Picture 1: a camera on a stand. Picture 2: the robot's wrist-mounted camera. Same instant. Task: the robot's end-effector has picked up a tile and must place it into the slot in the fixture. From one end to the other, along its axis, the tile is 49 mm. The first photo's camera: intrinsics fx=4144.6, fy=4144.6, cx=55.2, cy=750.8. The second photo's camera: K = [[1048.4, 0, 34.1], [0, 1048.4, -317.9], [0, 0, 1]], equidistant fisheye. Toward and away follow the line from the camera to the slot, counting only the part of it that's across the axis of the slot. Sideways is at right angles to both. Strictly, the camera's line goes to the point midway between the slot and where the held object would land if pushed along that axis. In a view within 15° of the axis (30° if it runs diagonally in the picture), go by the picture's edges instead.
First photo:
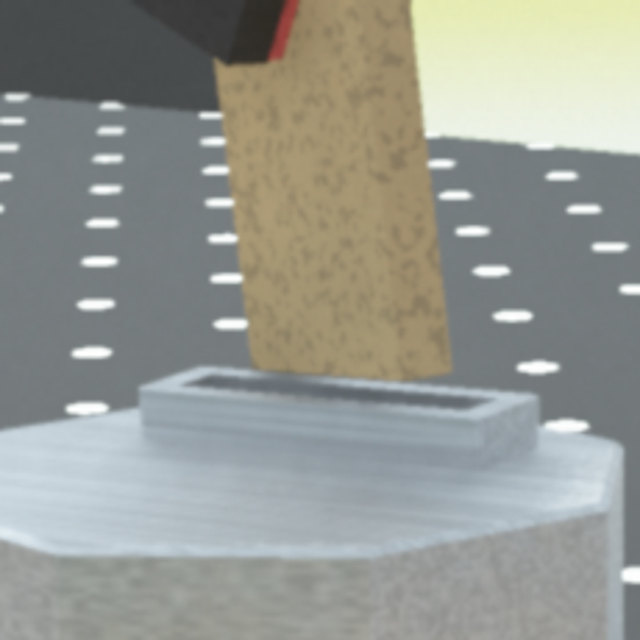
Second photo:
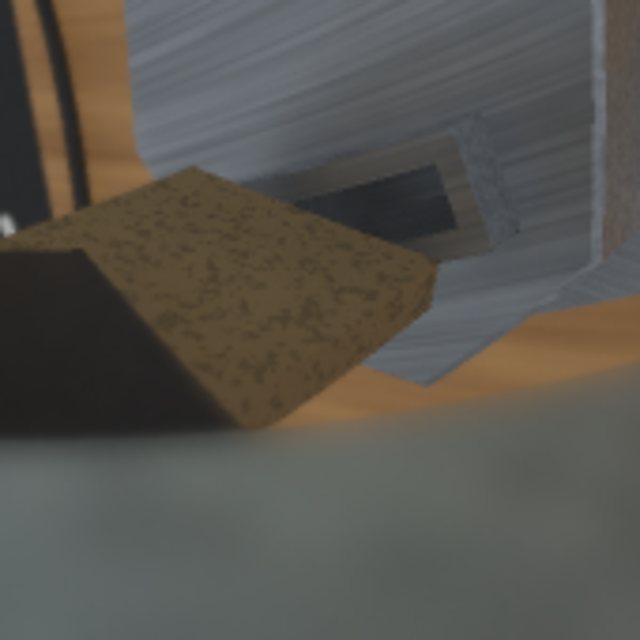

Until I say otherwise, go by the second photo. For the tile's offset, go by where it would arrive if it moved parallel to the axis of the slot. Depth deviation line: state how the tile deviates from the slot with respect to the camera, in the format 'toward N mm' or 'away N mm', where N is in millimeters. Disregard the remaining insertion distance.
away 2 mm
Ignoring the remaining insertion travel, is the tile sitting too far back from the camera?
Yes.
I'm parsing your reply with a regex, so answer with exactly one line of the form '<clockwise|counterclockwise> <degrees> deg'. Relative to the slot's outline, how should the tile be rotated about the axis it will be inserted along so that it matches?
counterclockwise 32.3 deg
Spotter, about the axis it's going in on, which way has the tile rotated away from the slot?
Clockwise
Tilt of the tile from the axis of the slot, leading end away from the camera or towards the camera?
Away
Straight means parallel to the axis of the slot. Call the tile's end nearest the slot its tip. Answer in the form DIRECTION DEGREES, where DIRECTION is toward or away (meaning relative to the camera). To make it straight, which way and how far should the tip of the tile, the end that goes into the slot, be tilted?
toward 7.0
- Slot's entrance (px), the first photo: [335, 391]
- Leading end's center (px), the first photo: [349, 371]
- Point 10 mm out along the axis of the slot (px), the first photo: [334, 297]
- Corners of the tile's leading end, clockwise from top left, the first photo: [252, 370], [300, 362], [452, 373], [402, 382]
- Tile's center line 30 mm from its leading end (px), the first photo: [315, 84]
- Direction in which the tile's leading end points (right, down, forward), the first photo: [0.13, 0.97, 0.19]
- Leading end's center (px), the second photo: [305, 234]
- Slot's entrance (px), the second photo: [328, 224]
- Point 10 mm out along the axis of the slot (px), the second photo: [264, 256]
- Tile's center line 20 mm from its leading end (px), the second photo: [182, 300]
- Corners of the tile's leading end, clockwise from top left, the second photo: [194, 165], [441, 259], [431, 307], [189, 208]
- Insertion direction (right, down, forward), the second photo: [0.83, 0.00, 0.55]
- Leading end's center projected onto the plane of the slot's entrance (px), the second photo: [319, 227]
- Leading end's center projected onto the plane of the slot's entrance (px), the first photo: [349, 392]
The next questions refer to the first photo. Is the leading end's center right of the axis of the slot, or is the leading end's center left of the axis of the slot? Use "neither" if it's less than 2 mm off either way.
neither
